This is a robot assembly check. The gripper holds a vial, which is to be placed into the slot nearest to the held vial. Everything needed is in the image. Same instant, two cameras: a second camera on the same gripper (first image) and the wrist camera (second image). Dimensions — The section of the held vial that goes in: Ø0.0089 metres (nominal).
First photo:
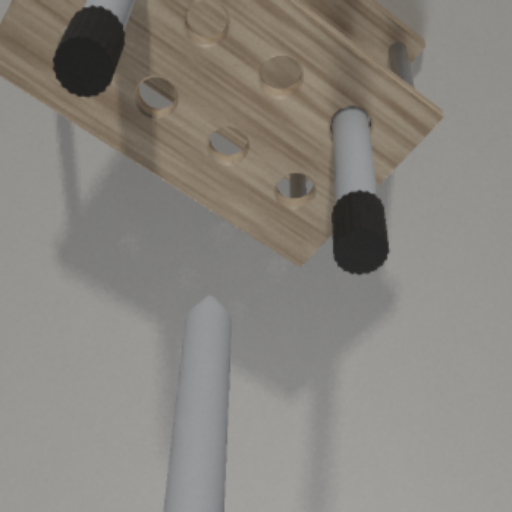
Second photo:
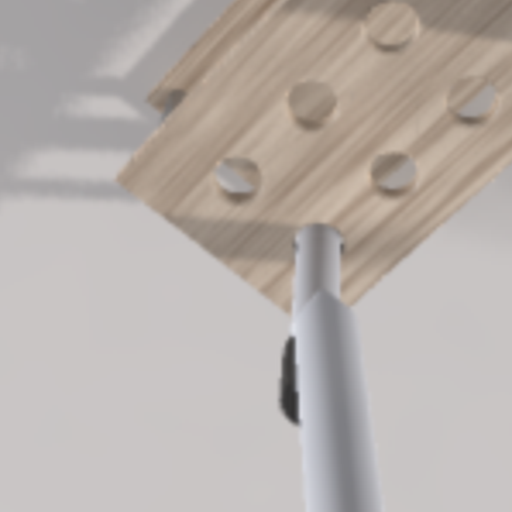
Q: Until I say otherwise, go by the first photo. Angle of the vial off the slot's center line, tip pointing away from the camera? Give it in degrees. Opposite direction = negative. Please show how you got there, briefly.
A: If it were straight, the vial would be seen about 37° from end-on
It's seen about 33° from end-on
Its tail end leans 37 - 33 = 4° closer to the camera, so its tip points farther from the camera
=> 4
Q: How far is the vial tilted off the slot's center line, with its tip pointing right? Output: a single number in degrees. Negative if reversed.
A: -1
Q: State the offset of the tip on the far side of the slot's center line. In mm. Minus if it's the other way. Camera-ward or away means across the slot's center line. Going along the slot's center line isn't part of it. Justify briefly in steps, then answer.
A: The first photo: tip at (210, 300), slot at (227, 145)
The second photo: tip at (323, 295), slot at (311, 106)
Let g be the gap along the axis, d the offset away from the first photo's camera, and s the offset to the right in the first photo
s ≈ 0.3 mm
In the first photo it looks 29.2 mm out along the axis: 0.46 g + 0.89 d = 29.2
In the second photo it looks 3.4 mm across the axis (right is positive): -0.99 d - 0.17 s = 3.4
Solving: g = 70.2 mm, d = -3.5 mm
=> -3.5
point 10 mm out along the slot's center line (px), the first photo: (225, 165)
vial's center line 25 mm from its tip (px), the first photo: (204, 377)
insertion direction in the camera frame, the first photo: [0.11, -0.70, 0.70]
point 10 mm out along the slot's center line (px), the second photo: (310, 125)
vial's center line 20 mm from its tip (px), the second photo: (331, 379)
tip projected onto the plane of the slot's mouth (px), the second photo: (329, 111)
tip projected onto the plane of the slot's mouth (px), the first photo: (230, 133)
